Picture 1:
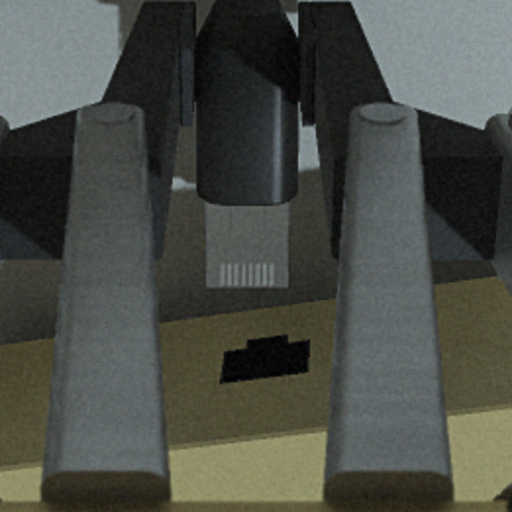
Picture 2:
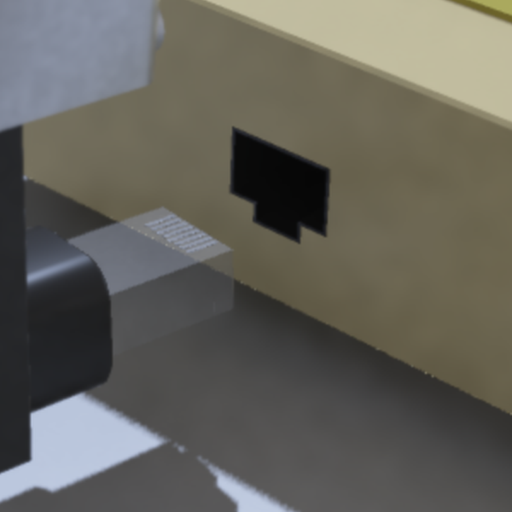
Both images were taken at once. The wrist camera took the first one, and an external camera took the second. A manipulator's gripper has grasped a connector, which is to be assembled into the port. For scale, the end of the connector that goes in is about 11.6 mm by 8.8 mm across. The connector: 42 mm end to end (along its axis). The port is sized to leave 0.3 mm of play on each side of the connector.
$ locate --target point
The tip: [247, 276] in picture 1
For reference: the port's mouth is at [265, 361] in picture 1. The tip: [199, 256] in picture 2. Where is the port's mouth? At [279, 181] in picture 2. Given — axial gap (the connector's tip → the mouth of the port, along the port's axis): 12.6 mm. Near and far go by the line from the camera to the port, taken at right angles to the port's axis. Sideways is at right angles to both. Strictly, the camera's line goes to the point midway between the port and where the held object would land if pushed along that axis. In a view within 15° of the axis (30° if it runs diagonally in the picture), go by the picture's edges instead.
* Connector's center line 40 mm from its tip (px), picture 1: [247, 15]
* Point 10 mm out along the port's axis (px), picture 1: [251, 303]
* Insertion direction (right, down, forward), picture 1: [0.20, 0.92, 0.33]
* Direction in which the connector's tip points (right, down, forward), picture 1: [0.00, 0.93, 0.36]
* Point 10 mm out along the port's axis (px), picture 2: [214, 217]
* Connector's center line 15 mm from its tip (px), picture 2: [73, 303]
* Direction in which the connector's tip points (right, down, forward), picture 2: [0.78, -0.27, 0.56]
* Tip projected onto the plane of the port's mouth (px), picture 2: [280, 209]
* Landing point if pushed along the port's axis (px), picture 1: [264, 348]
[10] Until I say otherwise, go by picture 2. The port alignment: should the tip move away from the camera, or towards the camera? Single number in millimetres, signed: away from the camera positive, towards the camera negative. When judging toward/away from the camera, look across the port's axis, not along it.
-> -2.0
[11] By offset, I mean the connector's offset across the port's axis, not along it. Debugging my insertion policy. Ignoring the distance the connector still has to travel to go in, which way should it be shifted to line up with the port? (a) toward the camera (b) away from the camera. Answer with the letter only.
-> a
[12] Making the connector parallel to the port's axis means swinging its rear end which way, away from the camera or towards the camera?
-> Towards
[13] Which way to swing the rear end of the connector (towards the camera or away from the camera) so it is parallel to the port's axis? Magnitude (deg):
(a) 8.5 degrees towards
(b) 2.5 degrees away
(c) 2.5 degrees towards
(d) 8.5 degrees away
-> a
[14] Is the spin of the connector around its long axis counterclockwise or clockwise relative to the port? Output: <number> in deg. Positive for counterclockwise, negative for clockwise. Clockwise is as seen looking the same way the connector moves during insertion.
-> 4.2
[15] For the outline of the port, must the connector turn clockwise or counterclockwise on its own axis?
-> Clockwise
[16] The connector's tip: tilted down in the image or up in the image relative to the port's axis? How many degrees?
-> Down, 8.3 degrees
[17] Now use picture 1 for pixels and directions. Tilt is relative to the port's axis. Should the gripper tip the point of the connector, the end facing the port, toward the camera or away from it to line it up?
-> Toward the camera
